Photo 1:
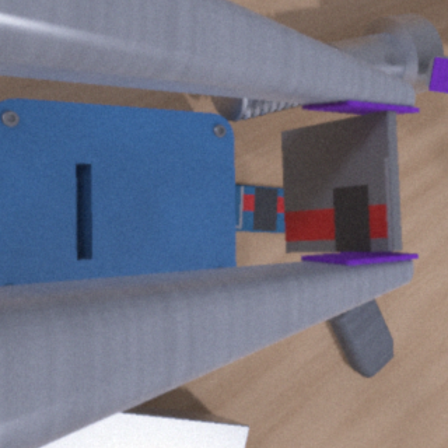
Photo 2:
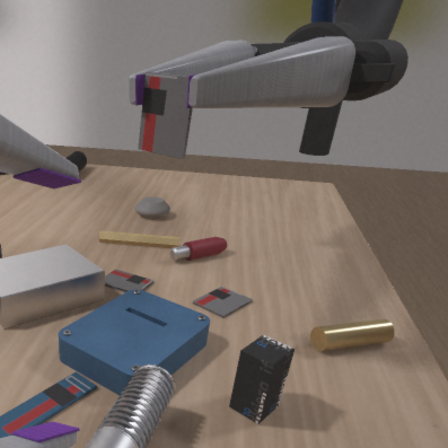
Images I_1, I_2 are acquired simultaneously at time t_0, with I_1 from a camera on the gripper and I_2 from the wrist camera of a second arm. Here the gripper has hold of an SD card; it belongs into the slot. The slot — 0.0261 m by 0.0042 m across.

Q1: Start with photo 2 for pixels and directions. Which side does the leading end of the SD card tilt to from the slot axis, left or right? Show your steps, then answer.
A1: Leading end at [160, 153]
30 mm back along its center line: [170, 79]
If it were straight, that would be at [166, 79]
The difference has a component of 3.4 px right
At about 2.43 px/mm, that's 3.4 / 2.43 = 1.4 mm
Its back end leans asin(1.4 / 30) = 3° that way, so its leading end points left
Answer: left
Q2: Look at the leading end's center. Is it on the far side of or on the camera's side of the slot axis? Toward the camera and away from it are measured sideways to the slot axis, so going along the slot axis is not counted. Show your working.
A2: Photo 2: leading end at [160, 153], slot at [146, 316]
Photo 1: leading end at [287, 192], slot at [84, 211]
Let g be the gap along the axis, d the offset away from photo 2's camera, and s the offset to the right in photo 2
s ≈ 0.9 mm
In photo 2 it looks 73.4 mm out along the axis: 0.86 g + 0.52 d = 73.4
In photo 1 it looks 36.7 mm out along the axis: 0.39 g - 0.77 d - 0.51 s = 36.7
Solving: g = 87.7 mm, d = -3.9 mm
Answer: camera's side
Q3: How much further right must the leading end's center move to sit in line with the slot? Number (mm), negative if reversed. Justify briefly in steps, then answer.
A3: Leading end at [160, 153], slot at [146, 316]
Gap along the axis ≈ 88.1 mm
Pushed straight in, it lands at [147, 320]
Its miss has a component of 1.7 px right
Scale that way ≈ 1.84 px/mm
Offset = 1.7 / 1.84 = 0.9 mm
Answer: -0.9
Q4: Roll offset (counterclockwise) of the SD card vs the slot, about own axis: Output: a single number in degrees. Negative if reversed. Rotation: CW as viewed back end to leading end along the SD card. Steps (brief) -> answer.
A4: Across its leading end, its midline runs from [139, 149] to [183, 159]
Matched to the slot, that would run from [139, 149] to [183, 159]
So it's rolled about 0°
Answer: 0
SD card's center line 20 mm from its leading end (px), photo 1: [350, 185]
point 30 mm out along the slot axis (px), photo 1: [135, 210]
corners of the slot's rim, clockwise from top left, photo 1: [75, 163], [91, 163], [92, 259], [76, 260]
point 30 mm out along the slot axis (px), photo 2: [149, 267]
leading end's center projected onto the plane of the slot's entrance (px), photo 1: [94, 200]
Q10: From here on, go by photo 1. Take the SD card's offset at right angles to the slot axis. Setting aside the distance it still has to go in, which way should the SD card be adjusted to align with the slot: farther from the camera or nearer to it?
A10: Nearer
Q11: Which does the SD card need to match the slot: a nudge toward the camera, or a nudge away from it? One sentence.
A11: It needs a nudge toward the camera.
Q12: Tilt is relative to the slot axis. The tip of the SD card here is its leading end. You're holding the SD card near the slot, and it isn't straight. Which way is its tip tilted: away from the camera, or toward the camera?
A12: away
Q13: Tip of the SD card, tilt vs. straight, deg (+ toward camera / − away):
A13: -2°
